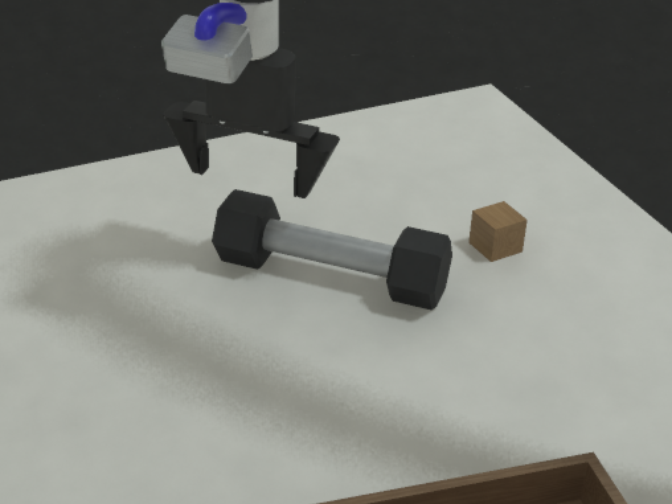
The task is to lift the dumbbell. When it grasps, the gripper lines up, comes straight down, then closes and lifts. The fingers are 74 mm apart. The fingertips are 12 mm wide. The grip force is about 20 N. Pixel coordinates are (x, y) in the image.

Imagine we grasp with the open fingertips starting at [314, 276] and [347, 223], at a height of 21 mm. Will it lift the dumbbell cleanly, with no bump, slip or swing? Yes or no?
Yes
